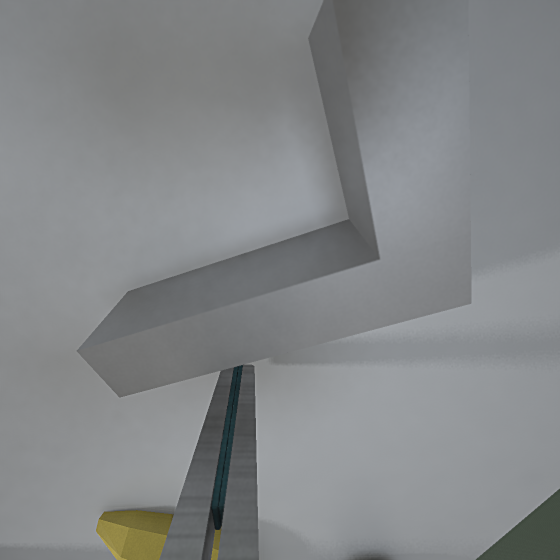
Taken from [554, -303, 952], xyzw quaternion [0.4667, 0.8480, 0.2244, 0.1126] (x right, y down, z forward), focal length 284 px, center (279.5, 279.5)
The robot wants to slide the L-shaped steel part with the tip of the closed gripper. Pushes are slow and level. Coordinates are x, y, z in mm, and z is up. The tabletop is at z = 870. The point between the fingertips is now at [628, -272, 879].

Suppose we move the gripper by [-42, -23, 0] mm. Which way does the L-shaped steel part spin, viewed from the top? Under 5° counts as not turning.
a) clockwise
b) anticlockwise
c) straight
a

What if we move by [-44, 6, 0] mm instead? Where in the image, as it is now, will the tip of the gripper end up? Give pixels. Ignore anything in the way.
[327, 291]

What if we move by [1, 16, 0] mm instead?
[275, 390]

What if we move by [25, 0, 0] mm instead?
[208, 412]
